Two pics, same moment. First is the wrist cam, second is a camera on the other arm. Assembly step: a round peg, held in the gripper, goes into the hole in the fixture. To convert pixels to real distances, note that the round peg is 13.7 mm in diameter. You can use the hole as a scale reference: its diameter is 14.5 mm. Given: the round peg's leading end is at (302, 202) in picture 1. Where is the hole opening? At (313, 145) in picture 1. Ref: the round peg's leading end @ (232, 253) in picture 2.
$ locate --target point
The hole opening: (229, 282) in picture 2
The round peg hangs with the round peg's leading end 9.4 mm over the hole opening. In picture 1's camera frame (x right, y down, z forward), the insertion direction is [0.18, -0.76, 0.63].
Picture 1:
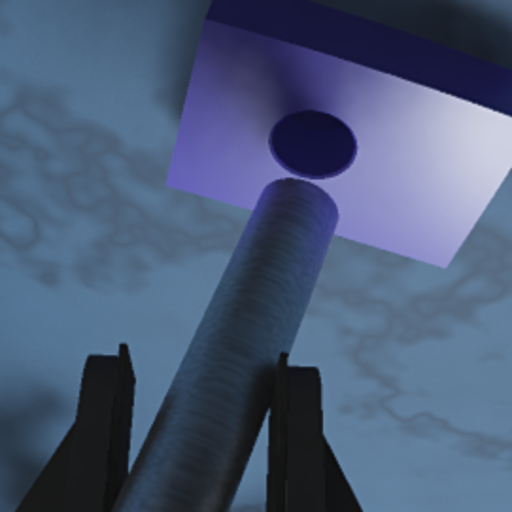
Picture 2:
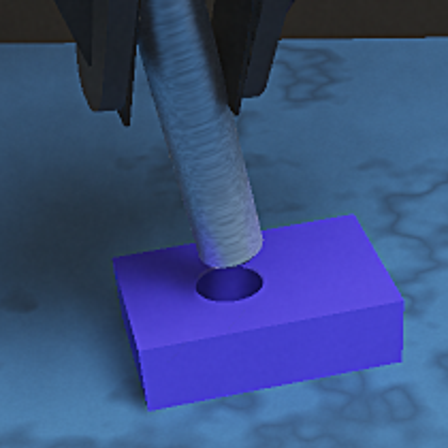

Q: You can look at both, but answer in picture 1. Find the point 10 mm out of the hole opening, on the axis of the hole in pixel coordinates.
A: (306, 184)
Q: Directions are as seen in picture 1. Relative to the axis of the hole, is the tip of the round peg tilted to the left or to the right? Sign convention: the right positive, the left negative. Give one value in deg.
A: 9
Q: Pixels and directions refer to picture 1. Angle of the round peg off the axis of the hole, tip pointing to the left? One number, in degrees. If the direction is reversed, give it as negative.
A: -9
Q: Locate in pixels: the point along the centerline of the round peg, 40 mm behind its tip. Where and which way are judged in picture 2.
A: (183, 69)
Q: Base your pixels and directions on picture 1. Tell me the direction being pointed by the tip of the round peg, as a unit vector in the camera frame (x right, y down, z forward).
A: [0.34, -0.73, 0.59]
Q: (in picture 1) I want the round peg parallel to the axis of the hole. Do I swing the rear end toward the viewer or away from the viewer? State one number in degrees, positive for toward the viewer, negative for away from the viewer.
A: 1
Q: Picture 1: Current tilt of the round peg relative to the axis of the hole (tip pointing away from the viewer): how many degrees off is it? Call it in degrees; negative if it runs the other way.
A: -1
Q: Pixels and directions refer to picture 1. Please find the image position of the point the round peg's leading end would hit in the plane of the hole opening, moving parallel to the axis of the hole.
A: (307, 166)
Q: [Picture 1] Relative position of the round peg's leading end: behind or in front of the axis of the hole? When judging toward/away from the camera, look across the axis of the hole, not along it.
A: Behind
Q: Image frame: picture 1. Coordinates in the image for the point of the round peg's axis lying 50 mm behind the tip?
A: (194, 455)
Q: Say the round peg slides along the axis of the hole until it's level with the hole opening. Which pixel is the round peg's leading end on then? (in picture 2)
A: (236, 293)
